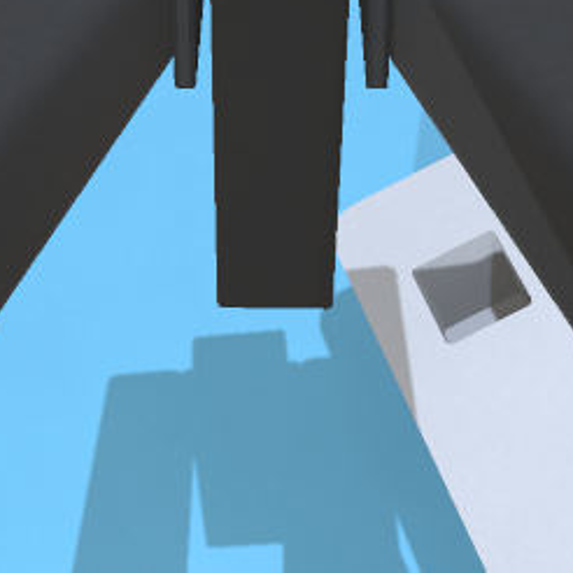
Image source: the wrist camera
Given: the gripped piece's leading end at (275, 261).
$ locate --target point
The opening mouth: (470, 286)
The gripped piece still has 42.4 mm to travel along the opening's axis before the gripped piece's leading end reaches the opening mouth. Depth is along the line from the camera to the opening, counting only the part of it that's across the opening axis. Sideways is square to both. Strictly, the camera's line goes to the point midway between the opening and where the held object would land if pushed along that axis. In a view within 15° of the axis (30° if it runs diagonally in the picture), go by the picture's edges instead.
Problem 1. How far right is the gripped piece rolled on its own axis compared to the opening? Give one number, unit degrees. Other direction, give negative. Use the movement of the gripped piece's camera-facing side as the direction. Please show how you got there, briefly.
Across its leading end, its midline runs from (218, 260) to (331, 261)
Matched to the opening, that would run from (221, 276) to (328, 246)
So it's rolled about 20° left
=> -20

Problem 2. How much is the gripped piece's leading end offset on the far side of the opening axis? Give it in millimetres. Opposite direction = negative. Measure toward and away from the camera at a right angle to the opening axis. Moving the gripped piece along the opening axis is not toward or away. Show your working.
Leading end at (275, 261), opening at (470, 286)
Gap along the axis ≈ 42.4 mm
Pushed straight in, it lands at (388, 433)
Its miss has a component of 86.8 px closer to the camera
Scale that way ≈ 7.84 px/mm
Offset = 86.8 / 7.84 = 11.1 mm
=> -11.1

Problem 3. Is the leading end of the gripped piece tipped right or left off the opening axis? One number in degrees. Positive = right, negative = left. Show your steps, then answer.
Leading end at (275, 261)
30 mm back along its center line: (278, 43)
If it were straight, that would be at (164, 93)
The difference has a component of 123.3 px right
At about 11.96 px/mm, that's 123.3 / 11.96 = 10.3 mm
Its rear end leans asin(10.3 / 30) = 20° that way, so its leading end points left
=> -20

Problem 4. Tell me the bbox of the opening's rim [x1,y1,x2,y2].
[410, 228, 534, 346]

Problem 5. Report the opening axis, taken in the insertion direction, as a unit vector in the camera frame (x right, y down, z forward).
[0.33, 0.60, 0.73]

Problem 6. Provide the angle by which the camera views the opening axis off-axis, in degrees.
29

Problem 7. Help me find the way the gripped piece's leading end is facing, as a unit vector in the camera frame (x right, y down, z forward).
[0.01, 0.74, 0.67]
